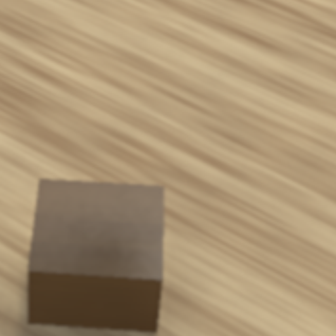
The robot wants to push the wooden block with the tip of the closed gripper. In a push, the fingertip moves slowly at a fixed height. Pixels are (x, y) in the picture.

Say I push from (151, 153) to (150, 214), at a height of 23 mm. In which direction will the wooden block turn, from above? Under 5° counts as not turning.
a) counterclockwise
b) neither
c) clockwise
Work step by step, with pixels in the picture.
In the picture, it goes mostly down.
The center of mass is at (97, 254). Projected to the push's height, it's at (97, 238).
The push's line passes right of the center of mass.
Pushing down, right of the center of mass, turns it clockwise.
Answer: c
